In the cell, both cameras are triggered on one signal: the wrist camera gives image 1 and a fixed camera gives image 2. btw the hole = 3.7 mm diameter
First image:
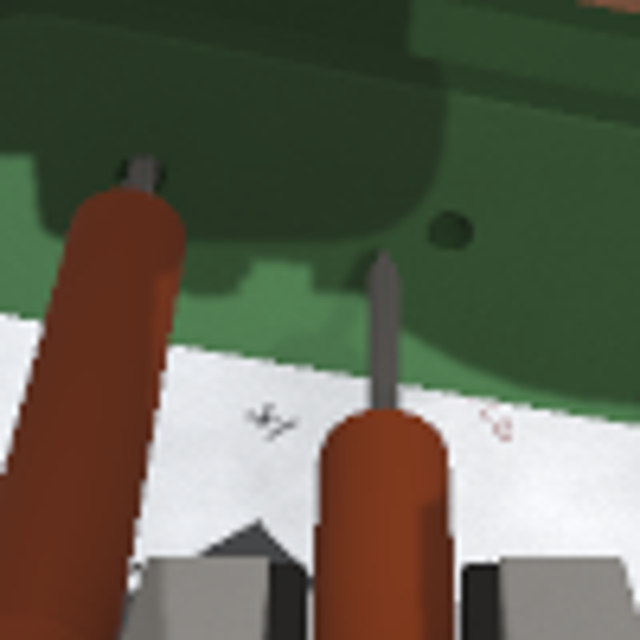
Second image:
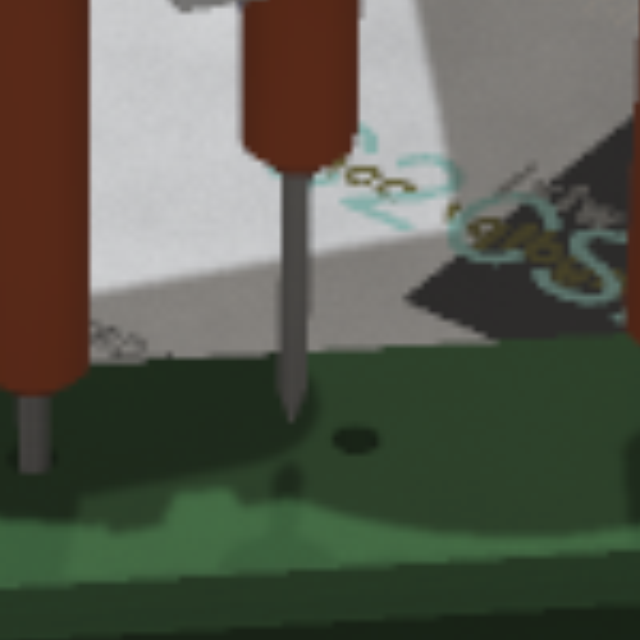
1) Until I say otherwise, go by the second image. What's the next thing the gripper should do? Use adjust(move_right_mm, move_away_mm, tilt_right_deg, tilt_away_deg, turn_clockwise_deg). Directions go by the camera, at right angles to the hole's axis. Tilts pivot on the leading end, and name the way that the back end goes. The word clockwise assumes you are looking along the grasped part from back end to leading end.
adjust(5.1, 1.8, 0, 0, 0)
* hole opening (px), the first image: x=449, y=233
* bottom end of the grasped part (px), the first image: x=383, y=251
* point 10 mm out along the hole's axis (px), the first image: x=453, y=301
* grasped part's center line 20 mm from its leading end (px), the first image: x=383, y=400
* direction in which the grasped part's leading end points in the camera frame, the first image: [0.00, -0.48, 0.88]
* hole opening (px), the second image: x=356, y=439
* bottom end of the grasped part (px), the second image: x=291, y=421
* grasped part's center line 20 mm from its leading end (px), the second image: x=296, y=210
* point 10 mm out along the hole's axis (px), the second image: x=358, y=335
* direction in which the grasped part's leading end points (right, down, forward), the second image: [-0.06, 0.79, 0.61]
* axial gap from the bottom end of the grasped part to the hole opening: 3 mm
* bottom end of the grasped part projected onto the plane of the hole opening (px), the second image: x=291, y=450
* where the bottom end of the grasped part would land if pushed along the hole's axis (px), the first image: x=384, y=232
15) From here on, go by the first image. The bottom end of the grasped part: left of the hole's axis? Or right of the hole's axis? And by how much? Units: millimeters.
5 mm left
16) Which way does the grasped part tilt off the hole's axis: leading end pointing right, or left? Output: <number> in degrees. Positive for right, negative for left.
0
